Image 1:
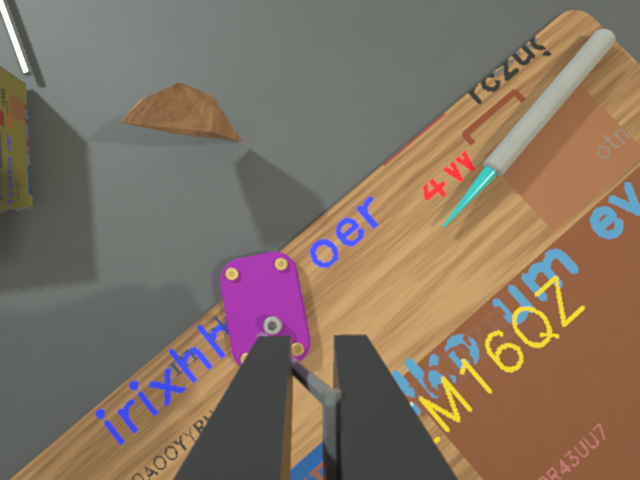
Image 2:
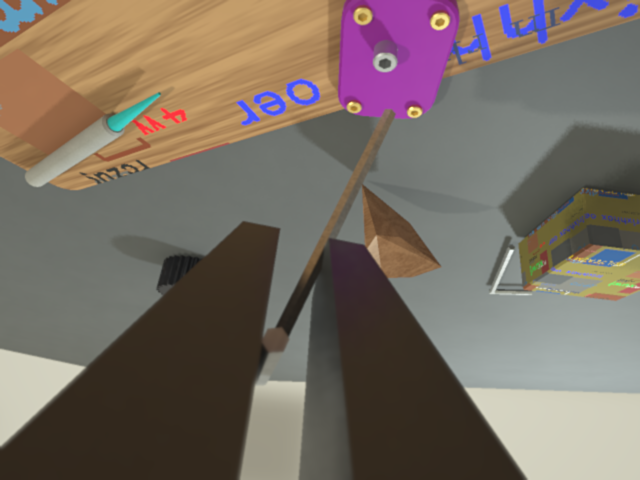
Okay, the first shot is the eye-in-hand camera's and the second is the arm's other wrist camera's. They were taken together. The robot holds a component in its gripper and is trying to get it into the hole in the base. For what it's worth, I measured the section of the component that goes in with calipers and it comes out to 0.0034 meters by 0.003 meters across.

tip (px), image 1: (261, 337)
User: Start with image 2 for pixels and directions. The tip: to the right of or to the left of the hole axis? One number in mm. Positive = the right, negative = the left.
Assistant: 2
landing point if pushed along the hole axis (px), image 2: (392, 59)
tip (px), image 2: (389, 113)
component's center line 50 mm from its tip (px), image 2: (307, 279)
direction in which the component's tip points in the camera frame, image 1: [-0.30, 0.05, 0.95]
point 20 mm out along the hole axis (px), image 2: (381, 121)
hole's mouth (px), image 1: (272, 325)
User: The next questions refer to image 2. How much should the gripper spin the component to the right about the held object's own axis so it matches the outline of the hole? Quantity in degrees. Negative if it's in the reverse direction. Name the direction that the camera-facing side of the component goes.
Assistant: -11
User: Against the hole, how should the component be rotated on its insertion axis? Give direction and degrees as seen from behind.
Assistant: Anticlockwise 11°
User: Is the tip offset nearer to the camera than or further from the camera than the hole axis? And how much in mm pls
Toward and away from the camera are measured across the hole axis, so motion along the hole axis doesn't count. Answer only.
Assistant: nearer, 1 mm
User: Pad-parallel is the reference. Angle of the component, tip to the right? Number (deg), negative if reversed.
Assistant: 17
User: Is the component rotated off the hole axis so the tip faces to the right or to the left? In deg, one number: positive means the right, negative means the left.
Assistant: 17
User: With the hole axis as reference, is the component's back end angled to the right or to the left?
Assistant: left
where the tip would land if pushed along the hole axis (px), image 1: (268, 331)
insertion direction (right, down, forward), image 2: [0.10, -0.90, 0.42]
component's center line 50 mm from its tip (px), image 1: (302, 373)
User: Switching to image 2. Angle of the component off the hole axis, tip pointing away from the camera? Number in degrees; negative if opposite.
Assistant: 8
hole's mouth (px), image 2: (385, 63)
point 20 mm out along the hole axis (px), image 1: (264, 331)
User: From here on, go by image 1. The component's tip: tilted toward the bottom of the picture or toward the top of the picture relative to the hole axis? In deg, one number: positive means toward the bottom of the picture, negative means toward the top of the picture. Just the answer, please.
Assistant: -3
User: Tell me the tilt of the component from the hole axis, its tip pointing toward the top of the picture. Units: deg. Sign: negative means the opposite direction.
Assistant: 3
